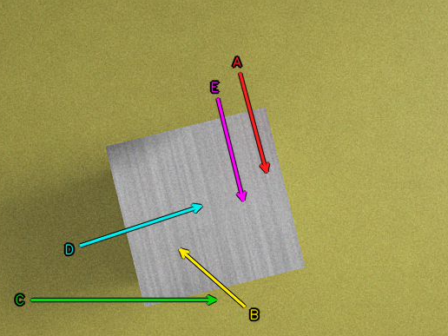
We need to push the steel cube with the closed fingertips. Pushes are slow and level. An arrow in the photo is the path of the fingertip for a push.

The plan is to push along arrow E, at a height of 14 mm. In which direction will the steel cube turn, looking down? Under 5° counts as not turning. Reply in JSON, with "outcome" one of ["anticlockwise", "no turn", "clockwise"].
{"outcome": "clockwise"}
